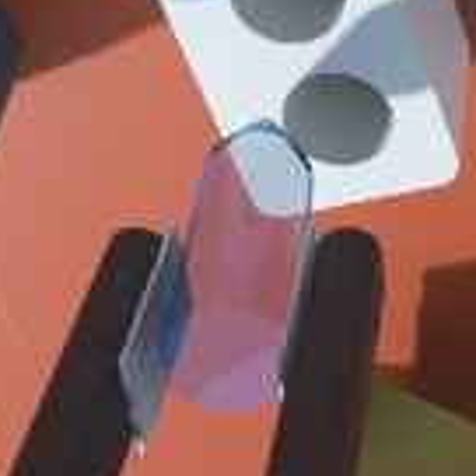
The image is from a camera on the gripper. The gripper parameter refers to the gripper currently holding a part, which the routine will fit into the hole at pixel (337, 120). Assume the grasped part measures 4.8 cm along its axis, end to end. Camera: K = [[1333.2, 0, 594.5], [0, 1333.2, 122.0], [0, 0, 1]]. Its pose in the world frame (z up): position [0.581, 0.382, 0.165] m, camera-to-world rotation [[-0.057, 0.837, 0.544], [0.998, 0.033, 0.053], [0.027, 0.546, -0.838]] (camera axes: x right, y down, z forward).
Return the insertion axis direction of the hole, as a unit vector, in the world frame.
[0.00, 0.00, -1.00]
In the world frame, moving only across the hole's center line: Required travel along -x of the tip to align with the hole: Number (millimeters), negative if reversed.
-1
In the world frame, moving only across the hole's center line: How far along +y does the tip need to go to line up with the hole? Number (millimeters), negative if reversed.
+9
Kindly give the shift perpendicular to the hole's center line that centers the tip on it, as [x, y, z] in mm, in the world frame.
[1.0, 9.0, 0.0]
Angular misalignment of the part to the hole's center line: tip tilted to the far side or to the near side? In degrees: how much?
5° to the far side
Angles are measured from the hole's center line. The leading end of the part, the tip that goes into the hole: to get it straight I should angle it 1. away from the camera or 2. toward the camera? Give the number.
2
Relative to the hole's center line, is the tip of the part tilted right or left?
left
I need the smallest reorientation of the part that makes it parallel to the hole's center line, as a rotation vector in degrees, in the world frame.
[6, 3, 0]
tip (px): [265, 129]
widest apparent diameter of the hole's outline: 112 px
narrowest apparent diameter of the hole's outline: 91 px
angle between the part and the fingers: 8°
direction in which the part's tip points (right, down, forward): [-0.14, -0.50, 0.86]
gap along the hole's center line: 4 mm
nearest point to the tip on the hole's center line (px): [333, 137]
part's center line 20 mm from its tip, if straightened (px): [235, 219]
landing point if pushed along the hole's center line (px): [270, 111]
